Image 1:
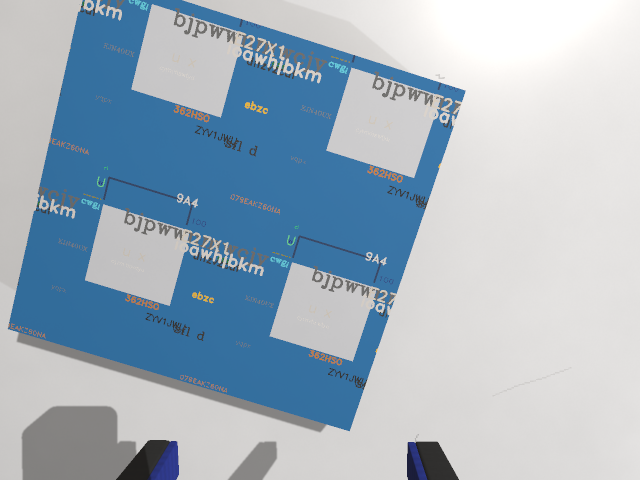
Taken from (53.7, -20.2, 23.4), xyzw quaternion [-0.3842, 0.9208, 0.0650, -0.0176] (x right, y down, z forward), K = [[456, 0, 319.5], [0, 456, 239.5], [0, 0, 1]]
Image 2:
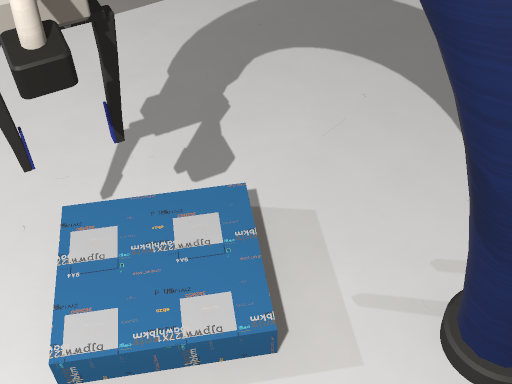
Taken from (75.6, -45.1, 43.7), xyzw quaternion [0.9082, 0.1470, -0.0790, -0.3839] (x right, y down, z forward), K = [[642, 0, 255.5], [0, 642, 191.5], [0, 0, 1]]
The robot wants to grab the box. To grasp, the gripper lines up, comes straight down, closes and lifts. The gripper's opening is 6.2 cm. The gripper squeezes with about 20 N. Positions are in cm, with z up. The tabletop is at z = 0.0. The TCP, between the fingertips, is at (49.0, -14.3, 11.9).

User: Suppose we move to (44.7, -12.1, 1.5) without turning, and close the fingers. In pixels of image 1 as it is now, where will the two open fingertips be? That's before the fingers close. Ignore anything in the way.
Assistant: (278, 417) and (399, 418)

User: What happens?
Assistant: It slips out as the fingers close.

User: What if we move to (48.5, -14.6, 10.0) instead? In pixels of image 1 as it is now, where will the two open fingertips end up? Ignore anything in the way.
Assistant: (217, 424) and (415, 425)

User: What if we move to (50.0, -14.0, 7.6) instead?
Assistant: (192, 370) and (362, 370)

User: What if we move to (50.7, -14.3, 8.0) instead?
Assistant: (179, 358) and (354, 358)

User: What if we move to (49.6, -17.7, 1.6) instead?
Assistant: (286, 275) and (413, 275)

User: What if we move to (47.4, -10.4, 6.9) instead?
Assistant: (184, 471) and (342, 471)

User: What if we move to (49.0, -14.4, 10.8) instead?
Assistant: (194, 431) and (403, 432)

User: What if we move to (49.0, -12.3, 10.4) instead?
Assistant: (152, 470) and (352, 471)
